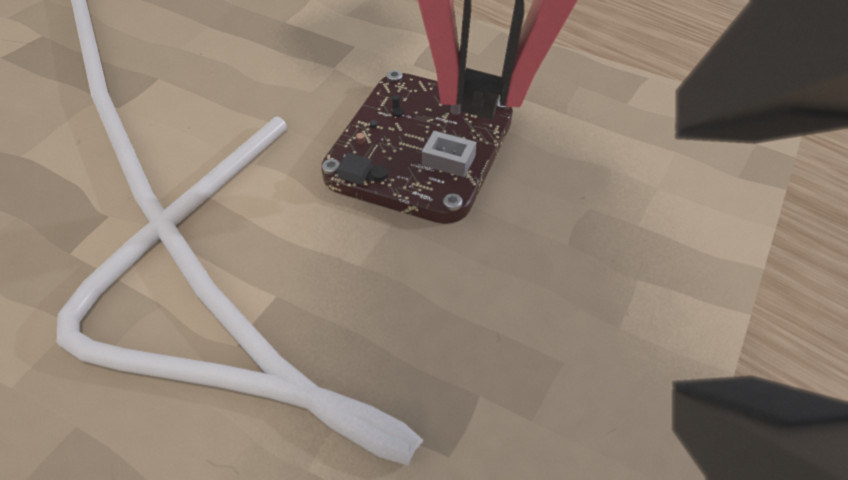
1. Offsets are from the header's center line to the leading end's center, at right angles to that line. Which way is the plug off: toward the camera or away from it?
Toward the camera, 4 mm.

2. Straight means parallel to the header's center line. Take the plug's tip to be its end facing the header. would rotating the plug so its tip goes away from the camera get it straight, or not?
no

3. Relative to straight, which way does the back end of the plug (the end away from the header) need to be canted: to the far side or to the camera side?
Far side

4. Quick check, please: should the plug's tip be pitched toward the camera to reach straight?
Yes

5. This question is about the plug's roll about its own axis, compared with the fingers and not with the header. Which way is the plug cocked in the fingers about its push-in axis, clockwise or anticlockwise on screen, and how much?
clockwise, 15°

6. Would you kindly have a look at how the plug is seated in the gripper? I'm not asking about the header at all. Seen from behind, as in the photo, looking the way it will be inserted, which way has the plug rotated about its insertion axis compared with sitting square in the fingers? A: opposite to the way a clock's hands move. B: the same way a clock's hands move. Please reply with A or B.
B

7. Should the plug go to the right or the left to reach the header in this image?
The left

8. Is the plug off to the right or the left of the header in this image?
The right

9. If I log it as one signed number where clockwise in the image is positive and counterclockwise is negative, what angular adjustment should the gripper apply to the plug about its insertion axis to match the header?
4°

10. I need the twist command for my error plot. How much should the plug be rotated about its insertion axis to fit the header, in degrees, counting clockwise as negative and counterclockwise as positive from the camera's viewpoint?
-4°

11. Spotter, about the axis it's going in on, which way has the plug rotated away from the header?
Counterclockwise
